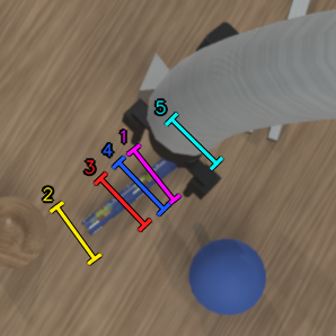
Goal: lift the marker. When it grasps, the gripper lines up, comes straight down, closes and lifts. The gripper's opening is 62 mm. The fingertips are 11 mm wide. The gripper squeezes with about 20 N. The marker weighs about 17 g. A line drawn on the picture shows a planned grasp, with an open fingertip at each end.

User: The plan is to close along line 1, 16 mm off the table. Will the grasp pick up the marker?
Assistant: No
